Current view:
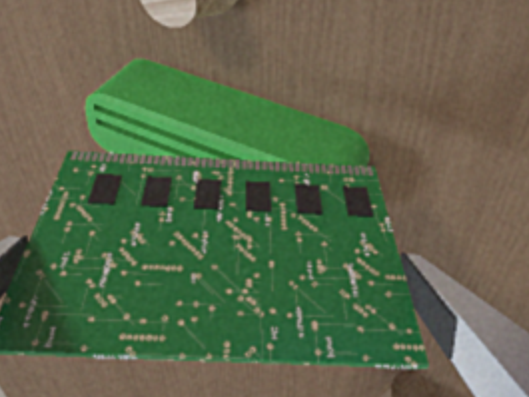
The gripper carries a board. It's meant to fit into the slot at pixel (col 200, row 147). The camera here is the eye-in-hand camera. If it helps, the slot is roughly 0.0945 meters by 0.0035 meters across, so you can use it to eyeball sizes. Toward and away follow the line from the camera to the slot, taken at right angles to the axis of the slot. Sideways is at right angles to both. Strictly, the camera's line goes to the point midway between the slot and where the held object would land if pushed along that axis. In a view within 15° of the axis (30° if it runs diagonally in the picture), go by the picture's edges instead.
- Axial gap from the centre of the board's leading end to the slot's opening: 20.4 mm
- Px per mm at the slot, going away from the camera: 1.8
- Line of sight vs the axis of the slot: 49.7°
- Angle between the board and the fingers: 29.3°
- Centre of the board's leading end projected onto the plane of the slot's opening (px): (250, 122)

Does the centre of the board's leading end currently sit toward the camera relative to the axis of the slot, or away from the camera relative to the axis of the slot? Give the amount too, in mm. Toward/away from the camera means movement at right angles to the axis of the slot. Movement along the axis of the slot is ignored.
25.5 mm toward

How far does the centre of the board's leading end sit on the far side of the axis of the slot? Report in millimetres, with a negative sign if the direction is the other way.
-25.5
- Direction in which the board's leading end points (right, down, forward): [0.00, -0.62, 0.78]

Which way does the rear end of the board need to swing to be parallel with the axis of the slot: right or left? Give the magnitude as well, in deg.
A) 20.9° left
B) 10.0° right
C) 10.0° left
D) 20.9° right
A

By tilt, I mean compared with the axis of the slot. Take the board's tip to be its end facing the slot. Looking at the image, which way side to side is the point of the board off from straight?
Left
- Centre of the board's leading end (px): (223, 160)
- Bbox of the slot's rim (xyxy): [94, 103, 322, 196]
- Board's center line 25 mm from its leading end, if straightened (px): (181, 218)
